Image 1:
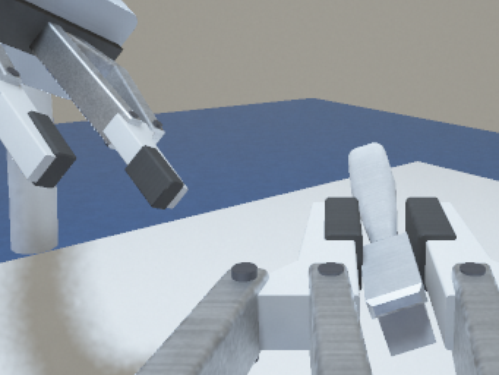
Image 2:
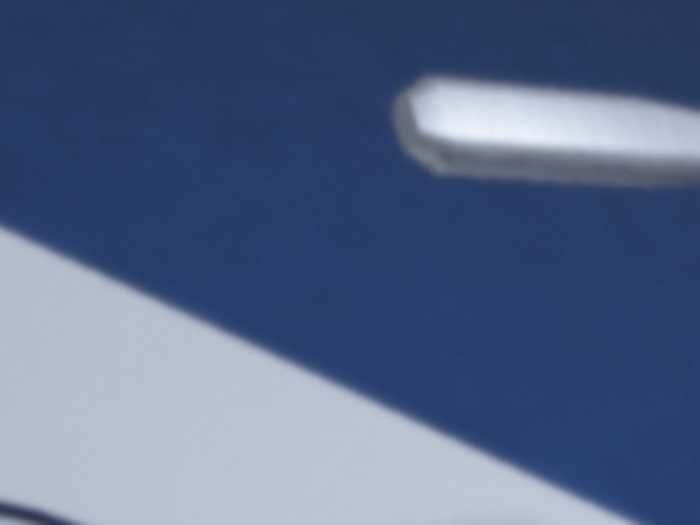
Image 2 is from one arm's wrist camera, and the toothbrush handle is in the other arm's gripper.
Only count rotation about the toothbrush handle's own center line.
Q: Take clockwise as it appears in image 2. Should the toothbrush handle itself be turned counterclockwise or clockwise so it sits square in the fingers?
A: counterclockwise
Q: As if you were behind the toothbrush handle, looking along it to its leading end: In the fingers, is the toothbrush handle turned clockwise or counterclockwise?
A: counterclockwise
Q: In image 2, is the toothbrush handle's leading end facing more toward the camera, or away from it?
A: toward
